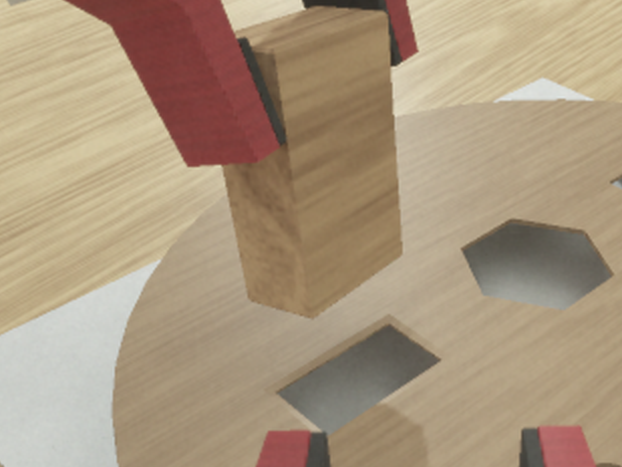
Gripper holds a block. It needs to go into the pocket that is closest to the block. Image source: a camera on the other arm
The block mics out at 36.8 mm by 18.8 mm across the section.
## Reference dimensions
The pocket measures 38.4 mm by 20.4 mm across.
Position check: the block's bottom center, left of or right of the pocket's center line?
Left

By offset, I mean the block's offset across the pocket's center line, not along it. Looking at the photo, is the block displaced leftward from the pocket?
Yes

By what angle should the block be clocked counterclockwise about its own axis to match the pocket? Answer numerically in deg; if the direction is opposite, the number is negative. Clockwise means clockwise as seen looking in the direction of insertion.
-14

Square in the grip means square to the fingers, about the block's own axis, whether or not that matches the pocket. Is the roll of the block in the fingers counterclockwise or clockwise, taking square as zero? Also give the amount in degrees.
Counterclockwise, 1°

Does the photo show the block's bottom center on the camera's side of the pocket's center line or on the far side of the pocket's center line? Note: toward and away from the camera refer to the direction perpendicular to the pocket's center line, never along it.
Far side

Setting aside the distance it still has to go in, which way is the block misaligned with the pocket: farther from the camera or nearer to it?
Farther

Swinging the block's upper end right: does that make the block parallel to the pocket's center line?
Yes

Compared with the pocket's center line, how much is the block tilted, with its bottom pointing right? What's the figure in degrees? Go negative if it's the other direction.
2

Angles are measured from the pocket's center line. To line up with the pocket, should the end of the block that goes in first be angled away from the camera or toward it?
away

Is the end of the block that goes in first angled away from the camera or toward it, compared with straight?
toward
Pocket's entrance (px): (360, 373)
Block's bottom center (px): (329, 278)
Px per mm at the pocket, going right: 4.0
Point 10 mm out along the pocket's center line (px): (358, 343)
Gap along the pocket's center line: 20.7 mm
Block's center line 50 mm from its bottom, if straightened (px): (308, 68)
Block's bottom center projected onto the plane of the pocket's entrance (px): (335, 343)
